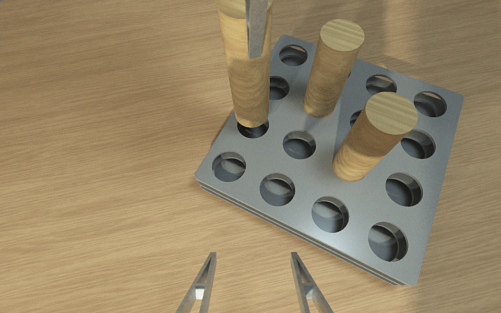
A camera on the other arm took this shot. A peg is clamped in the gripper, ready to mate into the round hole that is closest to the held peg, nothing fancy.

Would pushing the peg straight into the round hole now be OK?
Not yet. Move the peg 0.6 mm to the right and 2.1 mm nearer to the camera. Then guide it straight in.
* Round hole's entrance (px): [253, 124]
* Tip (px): [251, 112]
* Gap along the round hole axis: 16.9 mm
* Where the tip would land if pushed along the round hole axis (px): [252, 122]
